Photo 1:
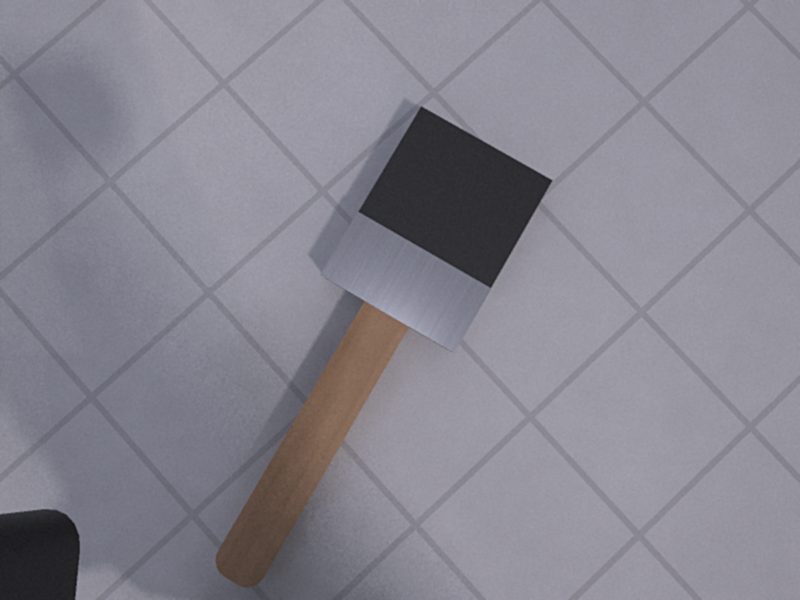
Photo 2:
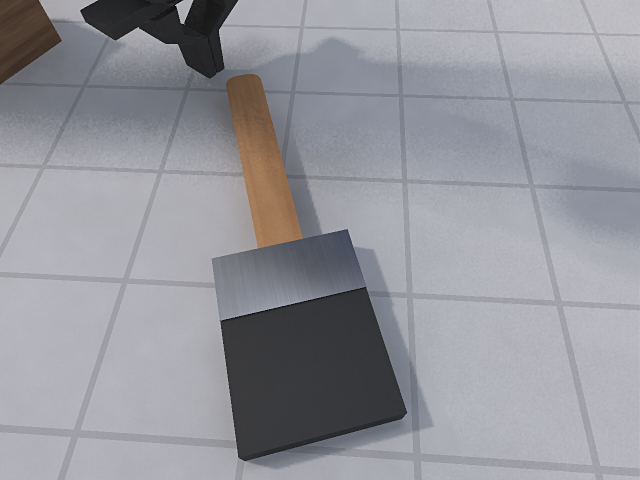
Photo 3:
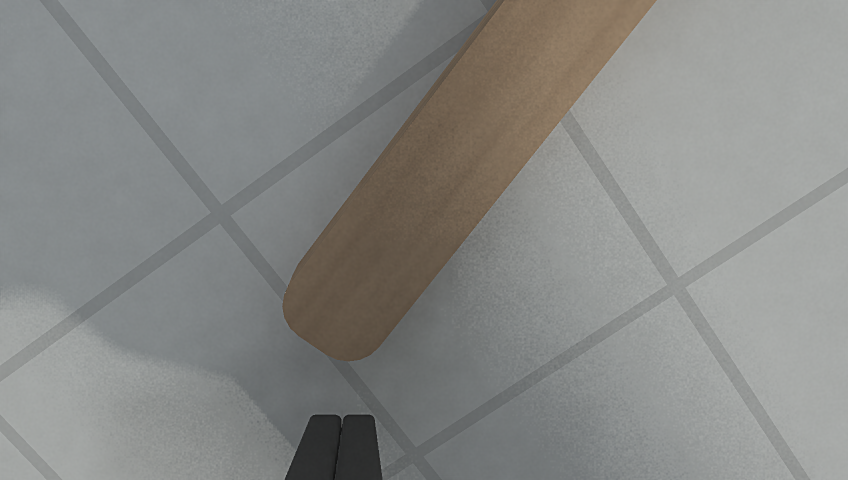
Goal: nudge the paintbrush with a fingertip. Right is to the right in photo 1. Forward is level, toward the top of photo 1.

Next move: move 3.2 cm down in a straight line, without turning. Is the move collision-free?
No
